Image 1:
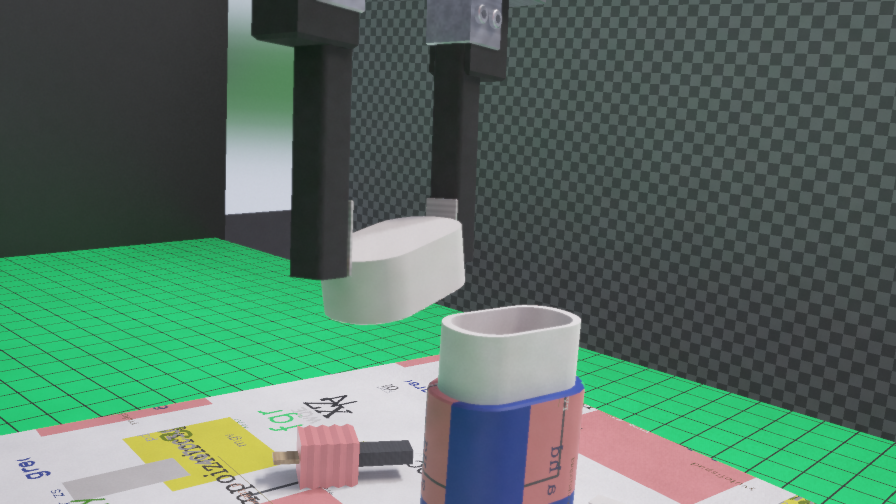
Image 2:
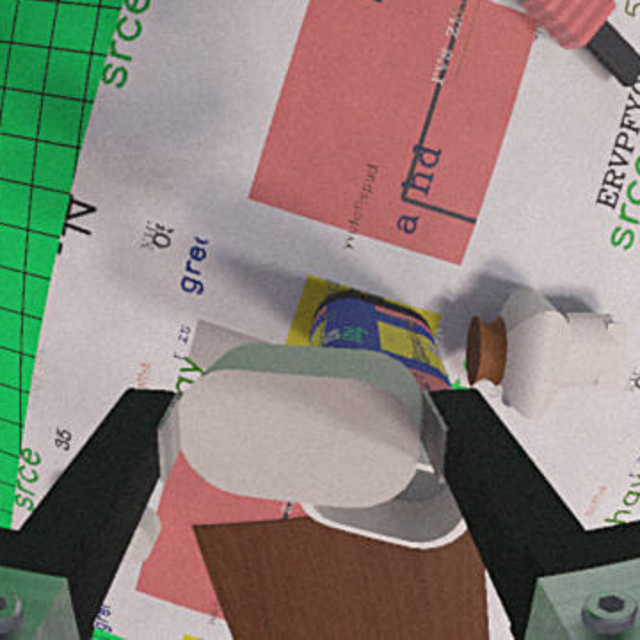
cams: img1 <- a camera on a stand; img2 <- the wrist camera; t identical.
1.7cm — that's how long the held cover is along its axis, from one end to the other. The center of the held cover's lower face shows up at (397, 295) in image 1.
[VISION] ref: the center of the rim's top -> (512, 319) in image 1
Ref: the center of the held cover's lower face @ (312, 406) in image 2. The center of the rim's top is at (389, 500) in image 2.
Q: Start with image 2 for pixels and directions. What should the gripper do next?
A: Tilt the held cover's back end 8° to the right and 4° away from the viewer, pivoting on its leading end. Roll it 19° clockwise, as seen from its back end. Move the held cover 16.4 mm to the right and 27.7 mm away from the viewer. Then push it straight on.
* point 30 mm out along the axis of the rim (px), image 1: (521, 212)
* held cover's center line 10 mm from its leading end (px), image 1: (394, 260)
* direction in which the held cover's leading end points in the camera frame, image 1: [0.07, 0.96, 0.28]
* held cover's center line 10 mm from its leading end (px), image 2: (301, 426)
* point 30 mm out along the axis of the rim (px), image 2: (397, 586)
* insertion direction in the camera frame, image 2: [0.07, -0.08, 0.99]
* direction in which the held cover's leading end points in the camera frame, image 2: [0.21, -0.02, 0.98]
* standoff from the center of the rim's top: 4.7 mm
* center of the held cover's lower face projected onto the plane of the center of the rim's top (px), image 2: (313, 396)
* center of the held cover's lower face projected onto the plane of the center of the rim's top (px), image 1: (396, 312)
